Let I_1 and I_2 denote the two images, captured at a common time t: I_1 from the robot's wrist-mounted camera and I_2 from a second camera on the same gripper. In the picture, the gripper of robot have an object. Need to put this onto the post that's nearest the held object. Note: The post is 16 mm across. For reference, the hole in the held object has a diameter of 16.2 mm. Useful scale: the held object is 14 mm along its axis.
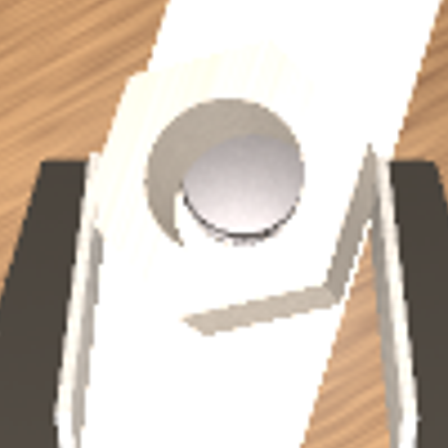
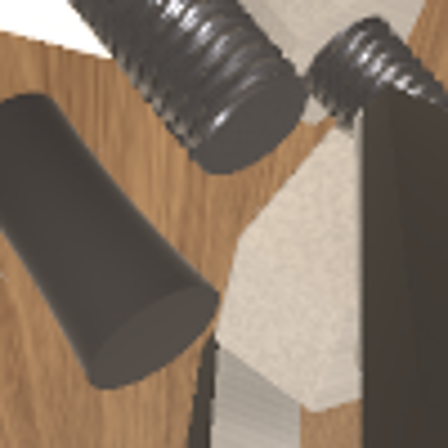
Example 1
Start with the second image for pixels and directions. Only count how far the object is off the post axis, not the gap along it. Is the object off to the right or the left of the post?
It's off to the left.

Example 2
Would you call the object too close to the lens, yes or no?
Yes

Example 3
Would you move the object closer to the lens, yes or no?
No

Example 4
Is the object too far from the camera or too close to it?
Too close to the camera, by 3.6 mm.

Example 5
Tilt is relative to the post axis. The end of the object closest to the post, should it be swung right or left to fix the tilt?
It should be swung right.
